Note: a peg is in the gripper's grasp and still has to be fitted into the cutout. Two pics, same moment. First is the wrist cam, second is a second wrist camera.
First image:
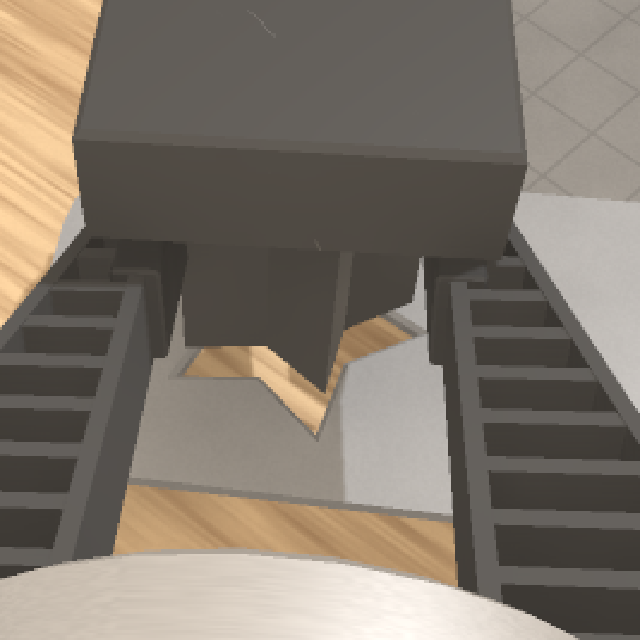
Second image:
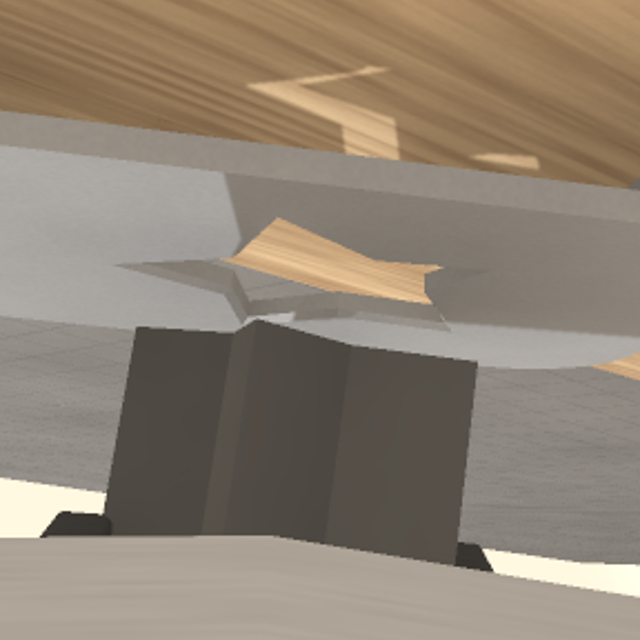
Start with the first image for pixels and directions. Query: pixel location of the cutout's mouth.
(291, 319)
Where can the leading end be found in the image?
(290, 295)
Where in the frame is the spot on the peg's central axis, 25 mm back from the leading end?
(295, 204)
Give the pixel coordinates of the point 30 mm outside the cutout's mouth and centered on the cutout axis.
(286, 227)
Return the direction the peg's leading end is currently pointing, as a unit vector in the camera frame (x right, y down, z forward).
[-0.02, 0.60, 0.80]
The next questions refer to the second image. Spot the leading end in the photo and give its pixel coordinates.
(315, 352)
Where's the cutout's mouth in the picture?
(320, 287)
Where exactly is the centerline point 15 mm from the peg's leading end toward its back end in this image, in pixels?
(297, 472)
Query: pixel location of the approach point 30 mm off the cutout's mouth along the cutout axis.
(301, 527)
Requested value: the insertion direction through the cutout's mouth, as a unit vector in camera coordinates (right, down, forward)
[0.07, -0.95, 0.30]
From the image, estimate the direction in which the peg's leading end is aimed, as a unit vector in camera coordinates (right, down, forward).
[0.14, -0.97, 0.21]
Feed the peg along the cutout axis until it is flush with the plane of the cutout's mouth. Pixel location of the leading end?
(320, 287)
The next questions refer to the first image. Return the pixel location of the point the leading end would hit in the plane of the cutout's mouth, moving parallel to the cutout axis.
(291, 319)
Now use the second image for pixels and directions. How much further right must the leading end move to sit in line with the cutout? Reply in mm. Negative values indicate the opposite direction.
0.0
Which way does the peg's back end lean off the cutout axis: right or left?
Left
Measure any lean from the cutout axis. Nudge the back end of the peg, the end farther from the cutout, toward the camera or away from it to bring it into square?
Toward the camera
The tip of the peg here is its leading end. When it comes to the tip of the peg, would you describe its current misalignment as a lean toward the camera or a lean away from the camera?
Toward
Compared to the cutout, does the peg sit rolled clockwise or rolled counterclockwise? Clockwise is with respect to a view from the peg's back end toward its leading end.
Counterclockwise
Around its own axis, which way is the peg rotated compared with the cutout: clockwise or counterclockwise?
Counterclockwise
